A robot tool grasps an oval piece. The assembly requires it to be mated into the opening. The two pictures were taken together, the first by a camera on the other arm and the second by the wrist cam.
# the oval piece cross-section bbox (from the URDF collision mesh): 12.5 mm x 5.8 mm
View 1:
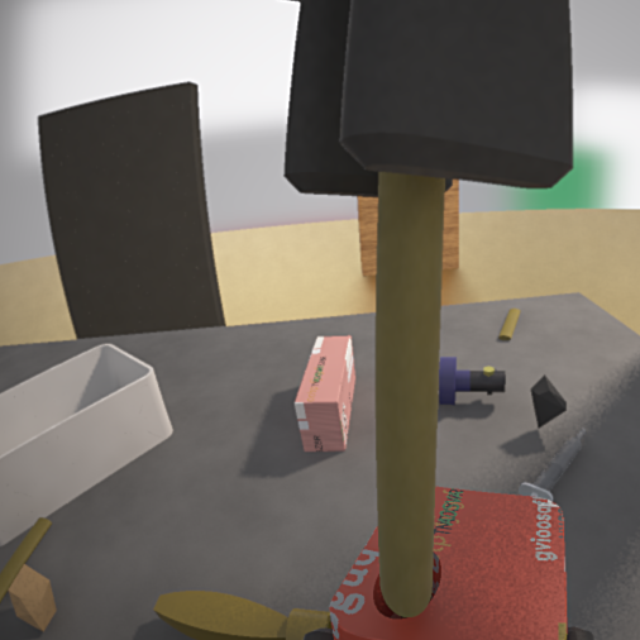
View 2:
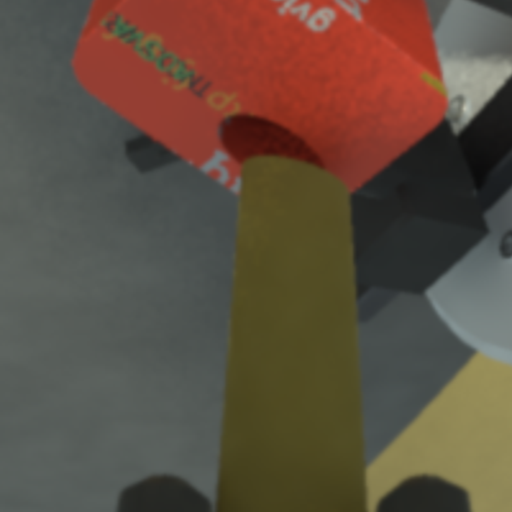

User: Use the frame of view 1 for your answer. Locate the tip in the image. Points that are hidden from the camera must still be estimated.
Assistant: (405, 579)
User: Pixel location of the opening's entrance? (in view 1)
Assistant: (408, 579)
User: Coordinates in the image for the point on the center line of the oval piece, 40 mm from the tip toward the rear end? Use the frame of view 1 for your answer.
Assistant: (410, 204)
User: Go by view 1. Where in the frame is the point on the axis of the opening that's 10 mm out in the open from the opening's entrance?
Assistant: (408, 514)
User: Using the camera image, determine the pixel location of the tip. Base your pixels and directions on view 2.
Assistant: (295, 181)
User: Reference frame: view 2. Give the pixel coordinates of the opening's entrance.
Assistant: (272, 153)
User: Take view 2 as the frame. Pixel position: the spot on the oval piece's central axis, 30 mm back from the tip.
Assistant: (294, 409)
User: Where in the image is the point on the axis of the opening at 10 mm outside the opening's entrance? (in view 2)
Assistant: (270, 215)
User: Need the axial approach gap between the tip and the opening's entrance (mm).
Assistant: 3 mm
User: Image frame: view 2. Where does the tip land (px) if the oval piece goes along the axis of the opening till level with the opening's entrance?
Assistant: (296, 164)
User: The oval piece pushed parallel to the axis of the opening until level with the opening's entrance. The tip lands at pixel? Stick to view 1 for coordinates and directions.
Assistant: (406, 596)
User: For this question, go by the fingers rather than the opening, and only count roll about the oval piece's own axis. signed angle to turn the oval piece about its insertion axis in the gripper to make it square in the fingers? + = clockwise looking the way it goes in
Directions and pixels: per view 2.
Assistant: -24.5°
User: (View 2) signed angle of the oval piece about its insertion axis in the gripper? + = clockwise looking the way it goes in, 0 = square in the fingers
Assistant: +24.5°
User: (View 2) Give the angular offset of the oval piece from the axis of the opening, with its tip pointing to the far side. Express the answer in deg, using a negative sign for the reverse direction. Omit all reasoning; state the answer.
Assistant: 0.0
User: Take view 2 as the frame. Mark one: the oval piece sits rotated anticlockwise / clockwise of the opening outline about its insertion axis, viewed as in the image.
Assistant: anticlockwise
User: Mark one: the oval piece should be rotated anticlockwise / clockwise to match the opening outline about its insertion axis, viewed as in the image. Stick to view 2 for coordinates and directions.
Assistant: clockwise
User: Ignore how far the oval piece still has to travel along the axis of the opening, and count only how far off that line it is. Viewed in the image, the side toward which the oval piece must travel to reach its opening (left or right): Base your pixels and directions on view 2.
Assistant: Left
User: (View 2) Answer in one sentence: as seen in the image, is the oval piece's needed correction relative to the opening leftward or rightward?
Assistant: Its needed correction is leftward.
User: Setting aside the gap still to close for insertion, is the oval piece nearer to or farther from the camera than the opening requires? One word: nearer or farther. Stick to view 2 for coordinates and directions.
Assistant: farther
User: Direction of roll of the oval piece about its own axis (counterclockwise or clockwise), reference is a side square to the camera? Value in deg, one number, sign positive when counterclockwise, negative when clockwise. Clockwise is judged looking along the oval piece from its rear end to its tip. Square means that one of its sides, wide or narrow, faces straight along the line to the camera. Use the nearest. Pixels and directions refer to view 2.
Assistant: -24.5
